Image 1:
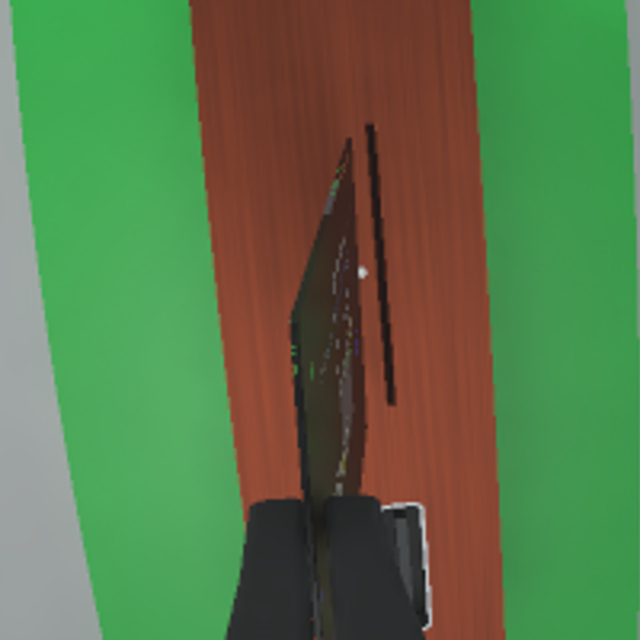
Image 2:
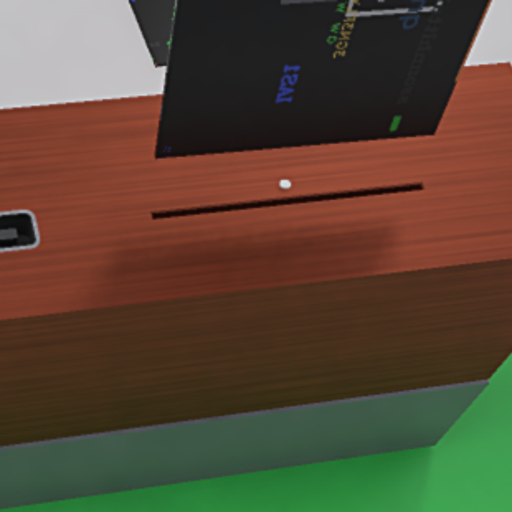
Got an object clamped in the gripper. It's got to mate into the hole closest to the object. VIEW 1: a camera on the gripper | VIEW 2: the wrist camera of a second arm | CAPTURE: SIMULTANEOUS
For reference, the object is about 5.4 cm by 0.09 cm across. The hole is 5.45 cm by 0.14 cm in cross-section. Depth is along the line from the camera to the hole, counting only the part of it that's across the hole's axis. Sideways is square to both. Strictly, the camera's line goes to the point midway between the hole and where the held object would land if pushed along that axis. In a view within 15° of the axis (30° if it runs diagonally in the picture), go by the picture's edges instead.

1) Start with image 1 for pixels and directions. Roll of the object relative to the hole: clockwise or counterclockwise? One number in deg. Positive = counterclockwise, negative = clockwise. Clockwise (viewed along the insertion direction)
-2
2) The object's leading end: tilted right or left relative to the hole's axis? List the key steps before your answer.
Leading end at (357, 288)
50 mm back along its center line: (336, 411)
If it were straight, that would be at (381, 407)
The difference has a component of 44.5 px left
At about 7.67 px/mm, that's 44.5 / 7.67 = 5.8 mm
Its back end leans asin(5.8 / 50) = 7° that way, so its leading end points right
Final answer: Right
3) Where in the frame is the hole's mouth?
(381, 270)
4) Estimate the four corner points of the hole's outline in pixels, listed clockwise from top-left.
(366, 129), (375, 129), (395, 400), (387, 401)
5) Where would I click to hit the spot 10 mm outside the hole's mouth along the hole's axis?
(386, 287)
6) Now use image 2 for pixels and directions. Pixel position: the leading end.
(296, 146)
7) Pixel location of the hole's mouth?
(290, 200)
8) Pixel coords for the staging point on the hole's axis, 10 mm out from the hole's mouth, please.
(304, 162)
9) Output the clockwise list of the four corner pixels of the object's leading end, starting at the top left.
(161, 155), (425, 133), (427, 136), (162, 159)
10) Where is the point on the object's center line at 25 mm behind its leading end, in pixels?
(332, 20)
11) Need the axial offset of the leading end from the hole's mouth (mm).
9.1 mm
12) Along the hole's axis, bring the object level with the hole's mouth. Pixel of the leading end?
(283, 180)
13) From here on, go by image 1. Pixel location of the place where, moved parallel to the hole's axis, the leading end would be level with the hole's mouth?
(354, 272)
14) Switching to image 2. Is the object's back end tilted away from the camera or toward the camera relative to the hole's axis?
Away
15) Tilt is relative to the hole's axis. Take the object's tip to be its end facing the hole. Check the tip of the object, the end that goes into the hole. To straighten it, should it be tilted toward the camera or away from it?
Away from it
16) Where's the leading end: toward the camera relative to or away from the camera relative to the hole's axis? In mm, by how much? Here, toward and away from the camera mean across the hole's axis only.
Away, 4.2 mm
